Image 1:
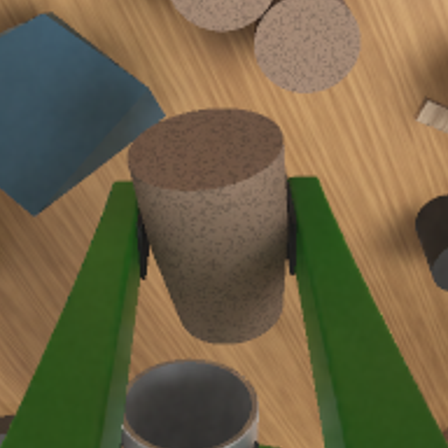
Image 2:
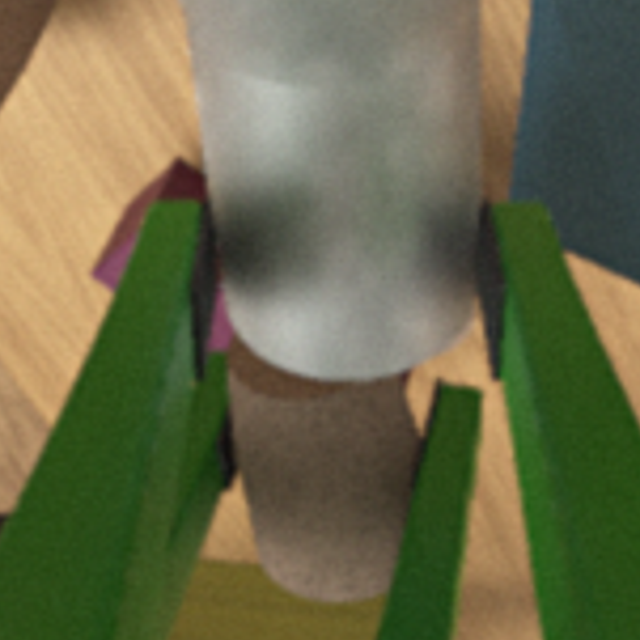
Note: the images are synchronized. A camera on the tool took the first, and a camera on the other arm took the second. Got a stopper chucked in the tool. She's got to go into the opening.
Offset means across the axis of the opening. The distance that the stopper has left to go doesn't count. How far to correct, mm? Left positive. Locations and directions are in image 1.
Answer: 10.8 mm

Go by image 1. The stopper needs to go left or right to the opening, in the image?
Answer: Left

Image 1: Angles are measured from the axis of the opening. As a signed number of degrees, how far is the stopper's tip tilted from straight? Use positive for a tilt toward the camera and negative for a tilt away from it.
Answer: -3°

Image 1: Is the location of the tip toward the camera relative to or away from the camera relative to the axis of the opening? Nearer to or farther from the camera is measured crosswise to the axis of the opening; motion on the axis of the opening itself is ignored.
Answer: away

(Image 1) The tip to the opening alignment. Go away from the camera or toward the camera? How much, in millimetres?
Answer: toward, 9.1 mm

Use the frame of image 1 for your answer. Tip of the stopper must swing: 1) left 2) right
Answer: 1
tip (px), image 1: (230, 307)
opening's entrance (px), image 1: (187, 404)
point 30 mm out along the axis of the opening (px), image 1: (182, 312)
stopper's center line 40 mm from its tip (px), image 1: (208, 165)
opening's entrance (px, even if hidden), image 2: (352, 288)
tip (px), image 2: (305, 344)
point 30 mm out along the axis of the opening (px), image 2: (361, 429)
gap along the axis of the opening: 23.3 mm
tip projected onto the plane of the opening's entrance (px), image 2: (293, 232)
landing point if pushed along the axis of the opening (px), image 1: (231, 376)
